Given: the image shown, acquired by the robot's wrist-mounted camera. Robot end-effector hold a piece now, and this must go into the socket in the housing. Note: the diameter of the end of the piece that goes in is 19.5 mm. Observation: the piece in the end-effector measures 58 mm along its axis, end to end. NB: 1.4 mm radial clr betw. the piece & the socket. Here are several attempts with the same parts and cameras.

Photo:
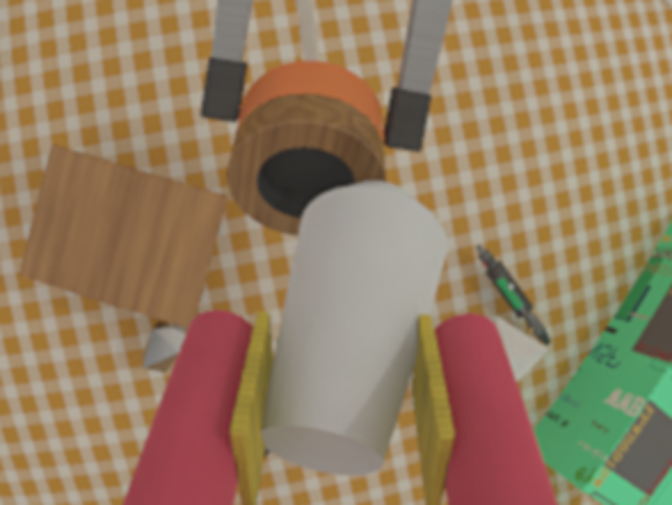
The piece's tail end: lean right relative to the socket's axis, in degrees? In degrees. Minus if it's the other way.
-11

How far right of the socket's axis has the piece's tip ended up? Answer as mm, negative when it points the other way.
17
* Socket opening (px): (305, 185)

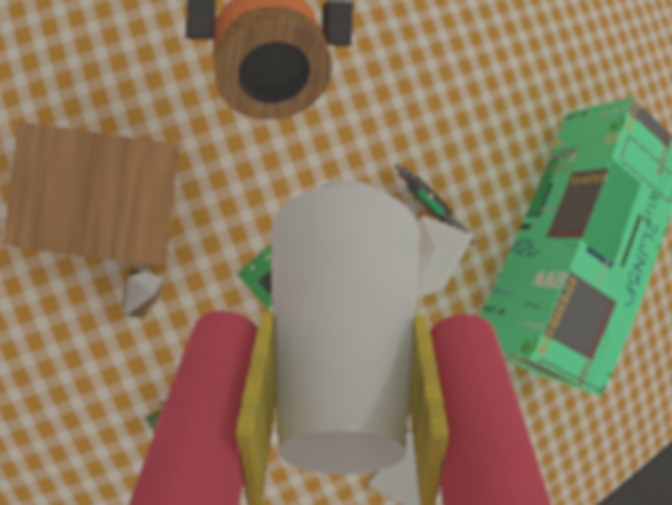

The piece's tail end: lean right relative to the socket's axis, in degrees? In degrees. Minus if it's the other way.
-13

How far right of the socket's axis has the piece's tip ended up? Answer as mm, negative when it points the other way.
9
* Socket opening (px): (274, 73)

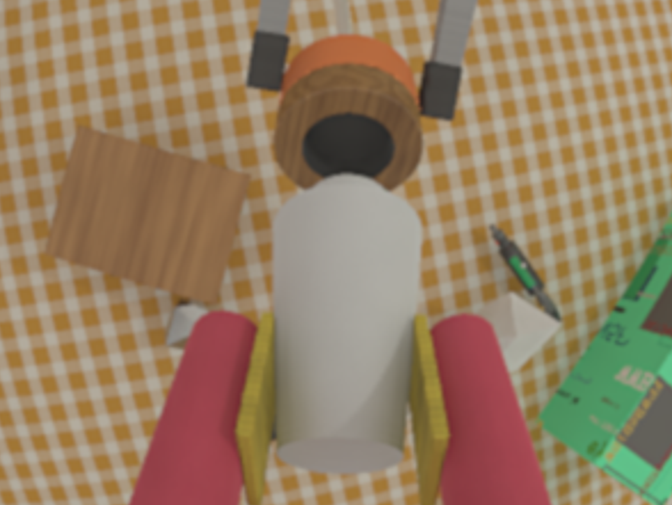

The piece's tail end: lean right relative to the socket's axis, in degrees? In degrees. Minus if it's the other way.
-1

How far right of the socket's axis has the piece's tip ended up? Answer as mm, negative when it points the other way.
0
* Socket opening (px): (348, 149)

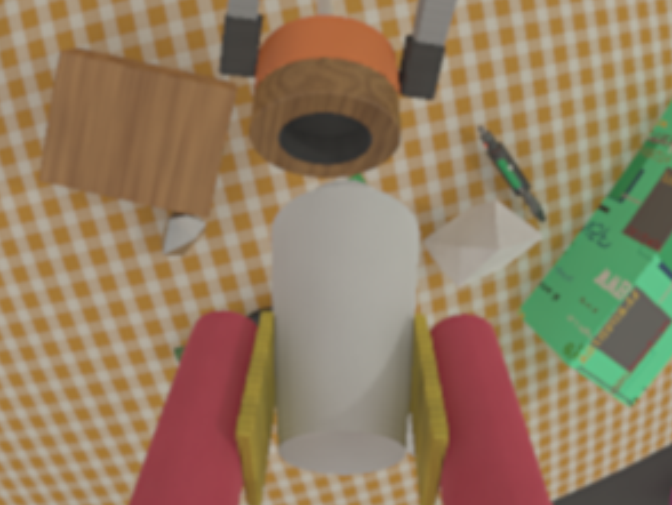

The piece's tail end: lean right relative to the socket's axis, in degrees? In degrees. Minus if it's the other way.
-1

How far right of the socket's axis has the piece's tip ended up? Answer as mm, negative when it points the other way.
5
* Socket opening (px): (325, 140)

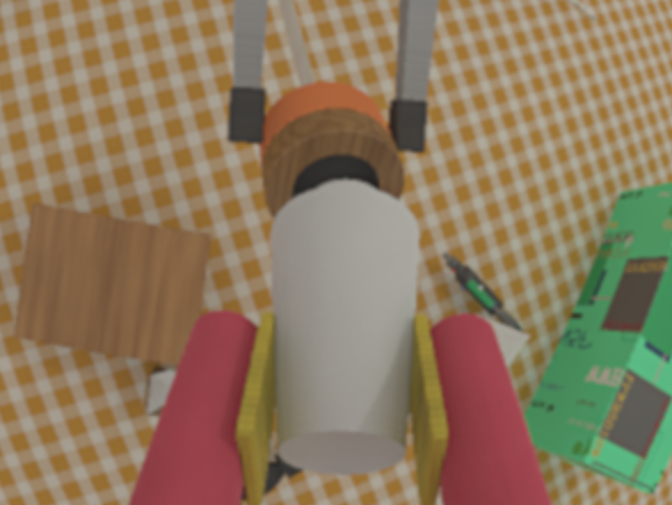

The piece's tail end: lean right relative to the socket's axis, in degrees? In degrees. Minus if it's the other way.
-11

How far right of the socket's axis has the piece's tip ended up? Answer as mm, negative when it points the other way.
1
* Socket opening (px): (336, 190)

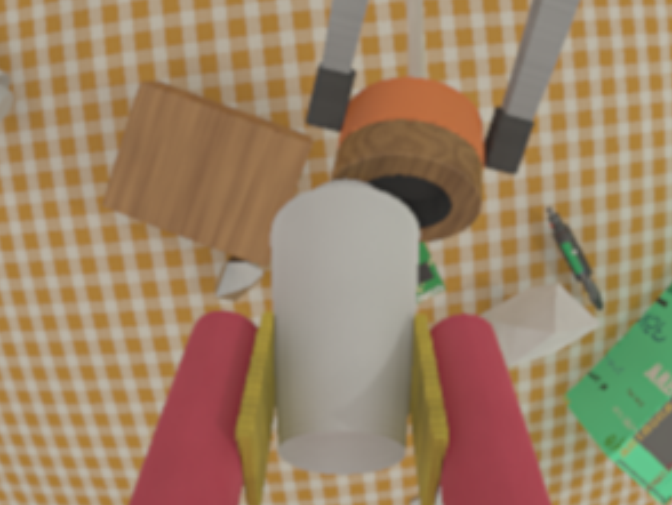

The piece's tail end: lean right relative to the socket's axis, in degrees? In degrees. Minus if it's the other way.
8

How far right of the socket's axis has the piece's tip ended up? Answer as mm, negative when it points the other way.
-13
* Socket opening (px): (404, 203)

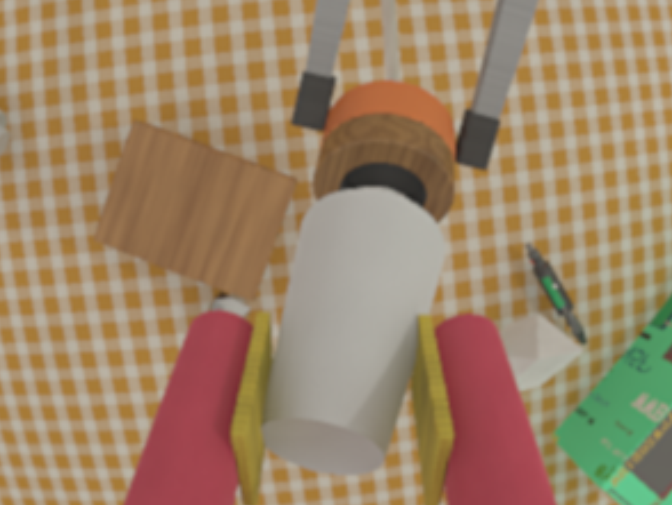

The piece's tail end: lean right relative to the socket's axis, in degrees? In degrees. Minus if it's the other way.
-4
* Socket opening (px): (382, 194)

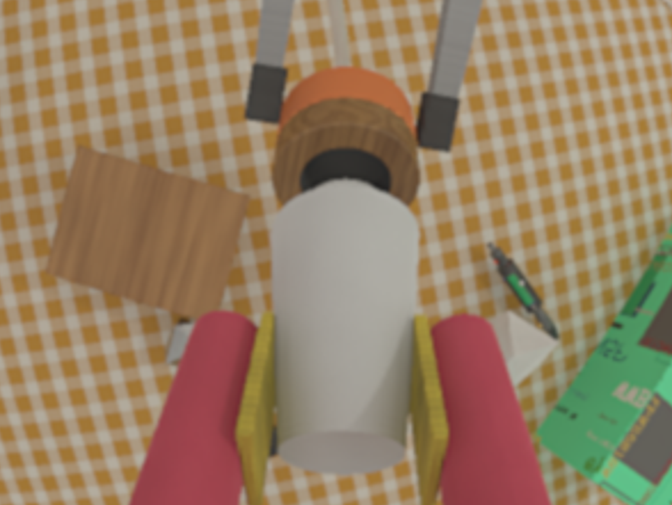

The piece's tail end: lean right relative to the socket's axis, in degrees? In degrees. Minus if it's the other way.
0

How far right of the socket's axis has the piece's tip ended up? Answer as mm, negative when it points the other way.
0
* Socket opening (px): (345, 182)
